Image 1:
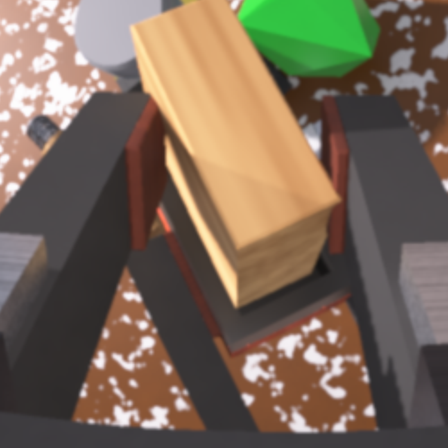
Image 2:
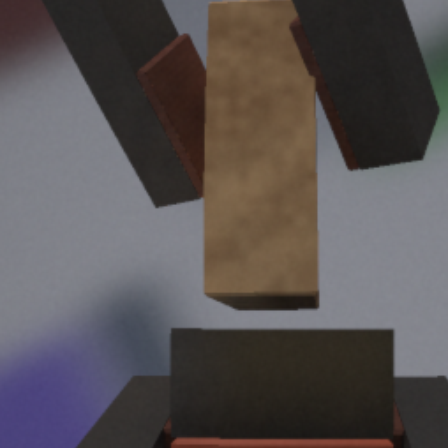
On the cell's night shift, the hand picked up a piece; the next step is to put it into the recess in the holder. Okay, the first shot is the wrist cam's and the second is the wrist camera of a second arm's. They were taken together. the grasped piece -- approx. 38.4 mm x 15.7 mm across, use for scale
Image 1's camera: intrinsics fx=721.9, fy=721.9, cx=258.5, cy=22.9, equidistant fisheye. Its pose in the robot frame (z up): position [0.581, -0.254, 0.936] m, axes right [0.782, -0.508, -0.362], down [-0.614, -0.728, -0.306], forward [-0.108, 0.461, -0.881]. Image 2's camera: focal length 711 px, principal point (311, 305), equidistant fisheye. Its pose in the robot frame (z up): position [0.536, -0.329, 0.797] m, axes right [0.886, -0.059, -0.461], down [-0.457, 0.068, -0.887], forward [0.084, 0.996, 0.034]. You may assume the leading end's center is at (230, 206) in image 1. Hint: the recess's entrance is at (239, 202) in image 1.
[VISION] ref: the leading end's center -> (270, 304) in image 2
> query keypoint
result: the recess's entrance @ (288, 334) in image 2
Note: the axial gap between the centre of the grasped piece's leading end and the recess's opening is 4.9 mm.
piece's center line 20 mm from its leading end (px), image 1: (229, 170)
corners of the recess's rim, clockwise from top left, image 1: (151, 136), (237, 99), (334, 270), (241, 316)
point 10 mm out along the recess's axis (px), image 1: (240, 185)
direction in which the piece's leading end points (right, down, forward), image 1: [-0.03, 0.54, 0.84]
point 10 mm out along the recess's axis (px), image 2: (288, 274)
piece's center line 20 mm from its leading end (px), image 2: (269, 184)
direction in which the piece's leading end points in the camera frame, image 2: [0.01, 1.00, -0.06]
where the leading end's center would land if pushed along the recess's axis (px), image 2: (270, 333)
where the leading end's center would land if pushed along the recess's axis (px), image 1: (230, 214)
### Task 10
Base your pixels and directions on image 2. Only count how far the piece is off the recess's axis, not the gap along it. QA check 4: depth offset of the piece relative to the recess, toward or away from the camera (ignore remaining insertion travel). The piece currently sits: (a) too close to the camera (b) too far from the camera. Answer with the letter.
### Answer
a
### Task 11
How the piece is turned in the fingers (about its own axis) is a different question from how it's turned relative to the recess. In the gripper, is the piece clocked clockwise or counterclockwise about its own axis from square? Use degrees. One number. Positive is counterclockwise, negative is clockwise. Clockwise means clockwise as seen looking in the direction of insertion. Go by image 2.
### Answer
27
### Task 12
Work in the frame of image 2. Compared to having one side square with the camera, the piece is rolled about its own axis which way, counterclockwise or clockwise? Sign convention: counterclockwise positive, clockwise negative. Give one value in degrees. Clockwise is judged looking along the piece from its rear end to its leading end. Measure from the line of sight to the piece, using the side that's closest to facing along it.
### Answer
-4
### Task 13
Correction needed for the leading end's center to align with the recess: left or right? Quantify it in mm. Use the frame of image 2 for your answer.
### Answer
2.9 mm right
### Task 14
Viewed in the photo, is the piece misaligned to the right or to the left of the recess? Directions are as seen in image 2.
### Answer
Left
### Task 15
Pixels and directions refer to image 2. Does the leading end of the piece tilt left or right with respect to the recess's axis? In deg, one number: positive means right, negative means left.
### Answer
1
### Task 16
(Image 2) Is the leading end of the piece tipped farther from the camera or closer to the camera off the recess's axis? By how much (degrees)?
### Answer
0°
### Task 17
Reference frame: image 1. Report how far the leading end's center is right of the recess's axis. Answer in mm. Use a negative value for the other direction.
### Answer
-1.8
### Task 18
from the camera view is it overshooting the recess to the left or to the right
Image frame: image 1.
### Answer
to the left
